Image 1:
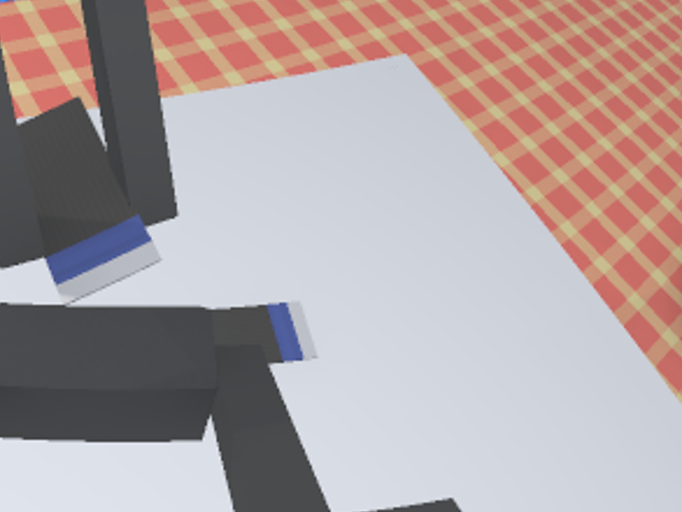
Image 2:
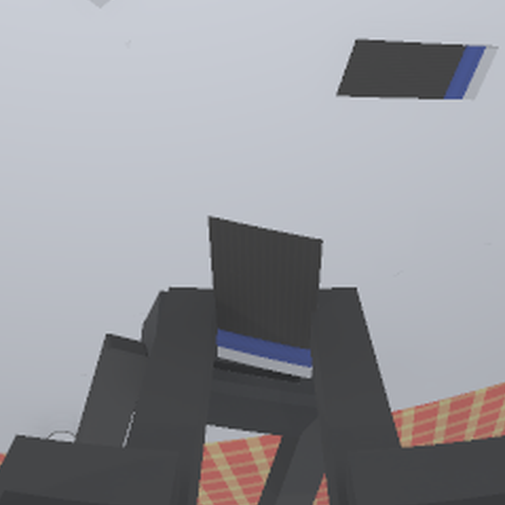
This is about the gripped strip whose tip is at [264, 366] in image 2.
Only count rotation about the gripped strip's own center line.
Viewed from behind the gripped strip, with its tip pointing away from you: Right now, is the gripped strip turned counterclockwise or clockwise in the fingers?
clockwise
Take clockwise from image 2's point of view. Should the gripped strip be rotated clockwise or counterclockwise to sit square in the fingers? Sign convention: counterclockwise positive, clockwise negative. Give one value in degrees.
16
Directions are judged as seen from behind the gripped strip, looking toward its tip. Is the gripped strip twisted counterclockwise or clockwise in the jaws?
clockwise
